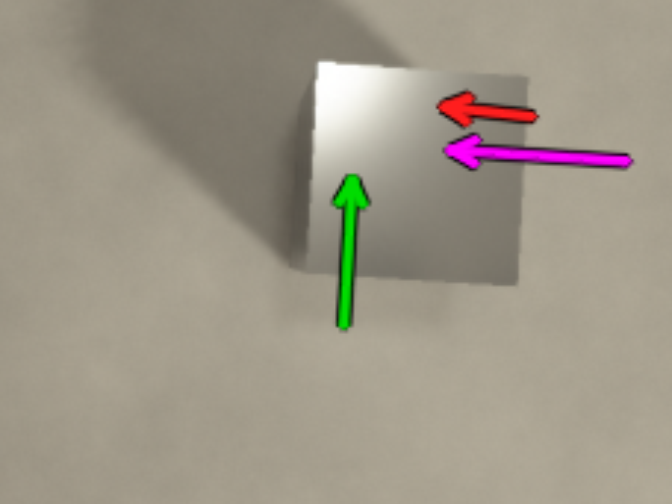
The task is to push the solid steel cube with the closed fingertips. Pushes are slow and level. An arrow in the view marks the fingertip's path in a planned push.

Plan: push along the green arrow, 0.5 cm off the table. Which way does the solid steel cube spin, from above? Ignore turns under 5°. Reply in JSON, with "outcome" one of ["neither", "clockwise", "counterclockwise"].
{"outcome": "clockwise"}
